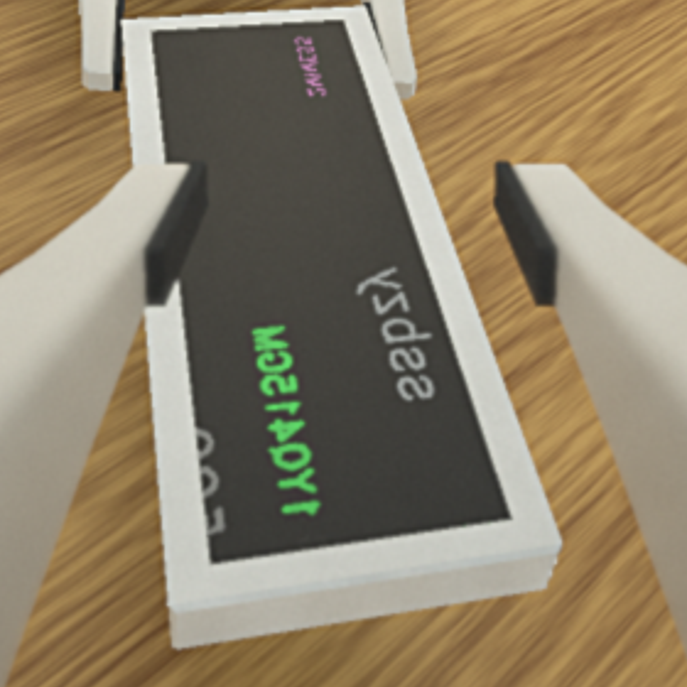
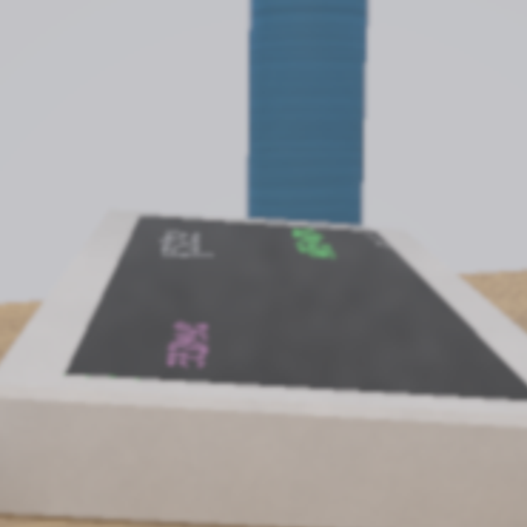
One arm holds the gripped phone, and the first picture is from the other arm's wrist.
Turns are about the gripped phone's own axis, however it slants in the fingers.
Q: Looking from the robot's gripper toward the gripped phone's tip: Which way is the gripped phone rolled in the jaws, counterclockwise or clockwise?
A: Clockwise
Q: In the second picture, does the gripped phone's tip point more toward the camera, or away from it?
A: Away
